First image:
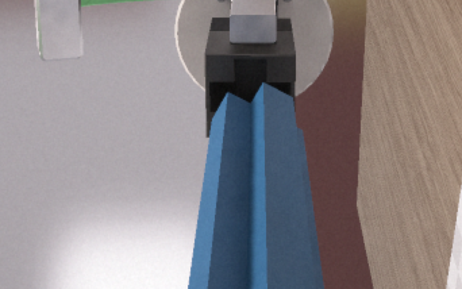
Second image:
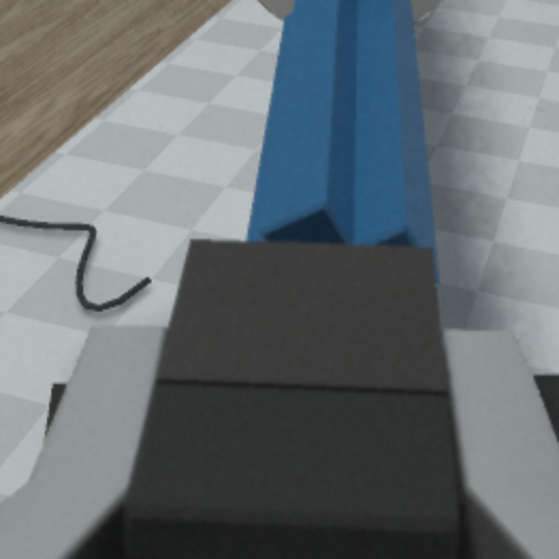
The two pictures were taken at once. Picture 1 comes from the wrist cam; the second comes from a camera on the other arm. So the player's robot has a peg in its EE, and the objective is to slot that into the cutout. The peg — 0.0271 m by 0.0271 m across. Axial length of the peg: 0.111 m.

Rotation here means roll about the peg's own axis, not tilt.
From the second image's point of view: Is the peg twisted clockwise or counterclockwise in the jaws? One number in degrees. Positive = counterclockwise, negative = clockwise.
29
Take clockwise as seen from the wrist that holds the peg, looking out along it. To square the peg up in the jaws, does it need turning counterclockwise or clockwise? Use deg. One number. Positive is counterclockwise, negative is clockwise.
29
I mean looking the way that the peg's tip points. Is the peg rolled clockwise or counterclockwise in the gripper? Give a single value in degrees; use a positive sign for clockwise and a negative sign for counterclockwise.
29
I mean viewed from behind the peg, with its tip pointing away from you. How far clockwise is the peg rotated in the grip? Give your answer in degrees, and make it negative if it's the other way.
29
